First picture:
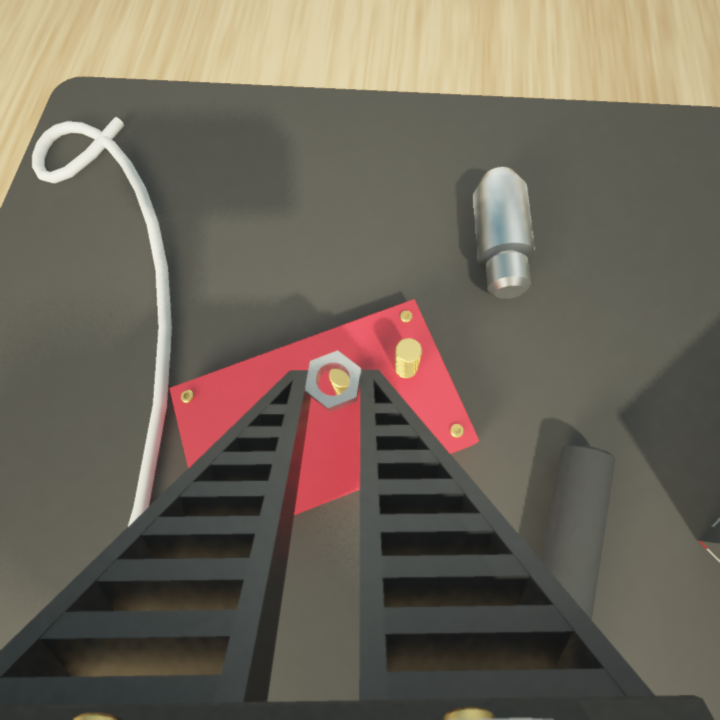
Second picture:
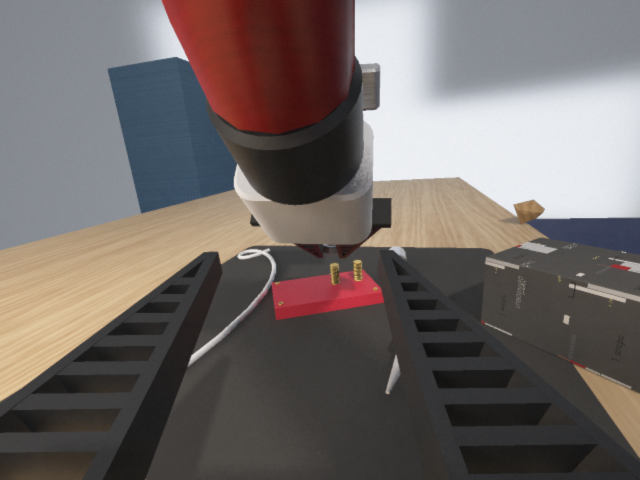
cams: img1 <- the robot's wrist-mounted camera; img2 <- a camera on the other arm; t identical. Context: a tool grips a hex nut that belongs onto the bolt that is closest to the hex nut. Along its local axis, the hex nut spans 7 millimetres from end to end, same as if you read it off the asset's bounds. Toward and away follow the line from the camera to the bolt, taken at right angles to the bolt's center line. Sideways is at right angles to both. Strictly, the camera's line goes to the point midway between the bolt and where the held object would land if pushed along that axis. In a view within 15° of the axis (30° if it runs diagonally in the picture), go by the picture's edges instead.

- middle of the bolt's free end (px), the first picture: (342,374)
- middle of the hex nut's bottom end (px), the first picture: (334,384)
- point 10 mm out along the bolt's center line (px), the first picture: (338,364)
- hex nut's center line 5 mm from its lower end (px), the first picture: (333,380)
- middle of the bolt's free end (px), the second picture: (334,264)
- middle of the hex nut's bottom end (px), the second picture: (331,251)
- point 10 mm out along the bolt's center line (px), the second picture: (333,254)
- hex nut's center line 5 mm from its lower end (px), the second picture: (331,246)
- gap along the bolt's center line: 14 mm
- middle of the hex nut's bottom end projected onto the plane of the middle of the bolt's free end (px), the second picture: (332,267)
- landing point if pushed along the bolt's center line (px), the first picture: (340,397)
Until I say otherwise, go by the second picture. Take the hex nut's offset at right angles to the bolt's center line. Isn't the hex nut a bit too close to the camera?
Yes
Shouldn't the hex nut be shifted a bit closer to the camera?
No
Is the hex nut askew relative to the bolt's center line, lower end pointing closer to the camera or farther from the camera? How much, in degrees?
3° farther
